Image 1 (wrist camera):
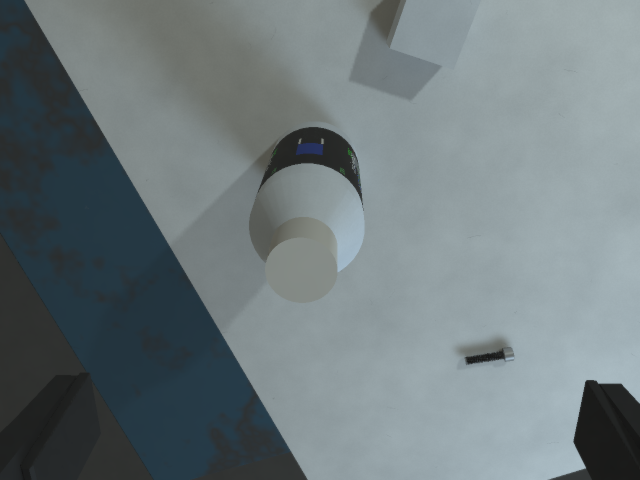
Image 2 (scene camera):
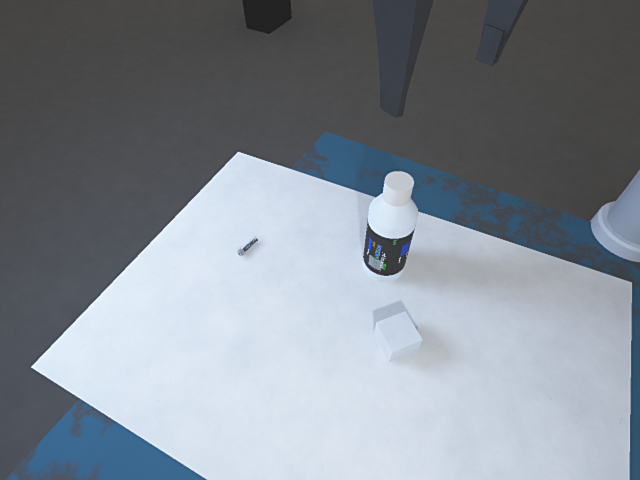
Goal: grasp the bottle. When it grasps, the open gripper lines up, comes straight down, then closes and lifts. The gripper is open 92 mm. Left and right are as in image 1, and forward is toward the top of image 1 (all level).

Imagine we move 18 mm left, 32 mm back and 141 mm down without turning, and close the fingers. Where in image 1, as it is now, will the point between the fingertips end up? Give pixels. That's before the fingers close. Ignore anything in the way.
(292, 253)

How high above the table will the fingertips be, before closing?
121 mm

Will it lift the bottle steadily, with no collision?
Yes.
